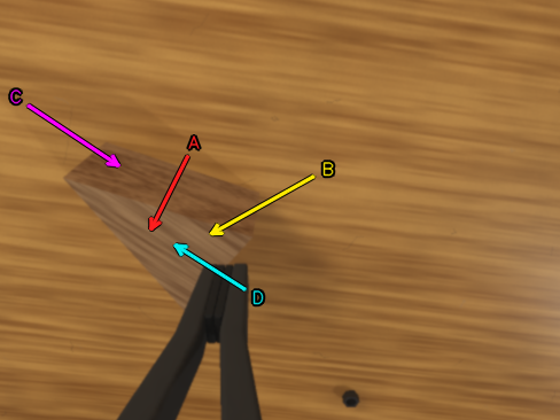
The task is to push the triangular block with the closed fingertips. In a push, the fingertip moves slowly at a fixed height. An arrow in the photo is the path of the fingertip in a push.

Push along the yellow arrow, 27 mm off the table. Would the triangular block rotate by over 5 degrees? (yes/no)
yes
